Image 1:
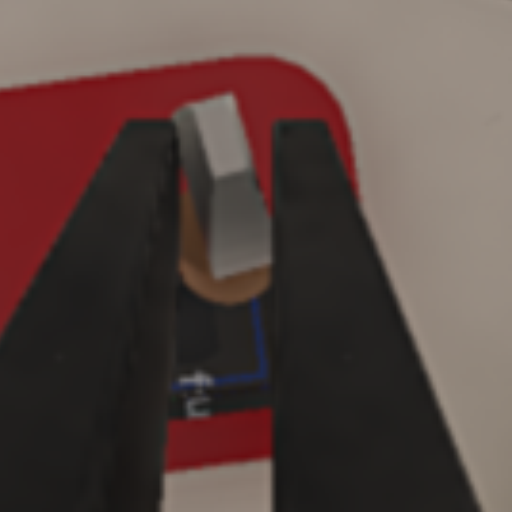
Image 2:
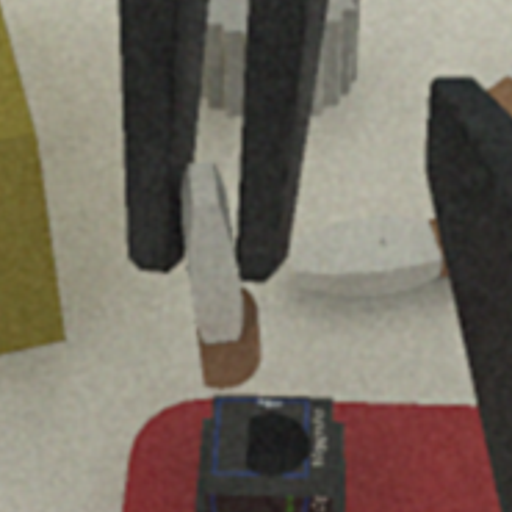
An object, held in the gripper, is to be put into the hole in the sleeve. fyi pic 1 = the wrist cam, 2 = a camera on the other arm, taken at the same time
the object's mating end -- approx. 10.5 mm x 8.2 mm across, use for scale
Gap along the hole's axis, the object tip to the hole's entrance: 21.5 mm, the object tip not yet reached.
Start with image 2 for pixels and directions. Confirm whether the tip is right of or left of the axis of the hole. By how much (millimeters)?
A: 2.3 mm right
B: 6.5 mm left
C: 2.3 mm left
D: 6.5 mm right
B
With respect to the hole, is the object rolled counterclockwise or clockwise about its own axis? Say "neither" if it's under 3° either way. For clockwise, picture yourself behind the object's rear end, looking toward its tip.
Counterclockwise
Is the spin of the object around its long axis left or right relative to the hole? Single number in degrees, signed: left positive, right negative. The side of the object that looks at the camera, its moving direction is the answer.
-8.9
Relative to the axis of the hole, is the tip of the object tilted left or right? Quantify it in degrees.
Right, 2.3°
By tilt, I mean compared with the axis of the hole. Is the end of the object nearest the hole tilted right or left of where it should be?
right
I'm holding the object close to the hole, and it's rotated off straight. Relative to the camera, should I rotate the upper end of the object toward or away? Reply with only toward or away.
away
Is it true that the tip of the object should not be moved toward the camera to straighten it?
No
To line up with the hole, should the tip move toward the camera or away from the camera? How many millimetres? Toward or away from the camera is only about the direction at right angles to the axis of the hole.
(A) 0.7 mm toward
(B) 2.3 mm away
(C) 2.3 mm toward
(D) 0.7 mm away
B
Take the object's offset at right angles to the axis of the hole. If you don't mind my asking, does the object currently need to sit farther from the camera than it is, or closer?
farther
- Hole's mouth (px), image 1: (184, 314)
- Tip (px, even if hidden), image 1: (229, 253)
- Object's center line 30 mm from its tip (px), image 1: (221, 158)
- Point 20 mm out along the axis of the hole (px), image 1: (171, 290)
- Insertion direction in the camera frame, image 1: [0.02, 0.19, 0.98]
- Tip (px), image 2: (222, 358)
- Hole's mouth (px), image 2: (271, 444)
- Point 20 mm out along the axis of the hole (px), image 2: (270, 351)
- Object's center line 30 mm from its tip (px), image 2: (206, 213)
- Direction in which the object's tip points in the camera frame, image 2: [0.07, 0.69, 0.72]
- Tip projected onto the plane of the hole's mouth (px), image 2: (226, 457)
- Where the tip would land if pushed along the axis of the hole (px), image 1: (237, 283)
